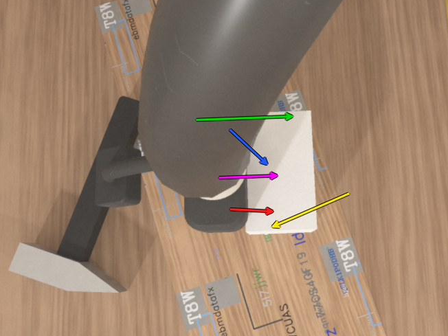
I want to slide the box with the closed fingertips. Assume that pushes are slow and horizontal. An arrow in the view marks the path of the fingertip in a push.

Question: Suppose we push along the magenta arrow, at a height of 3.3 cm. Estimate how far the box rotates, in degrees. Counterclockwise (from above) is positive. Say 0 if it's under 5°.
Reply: 0
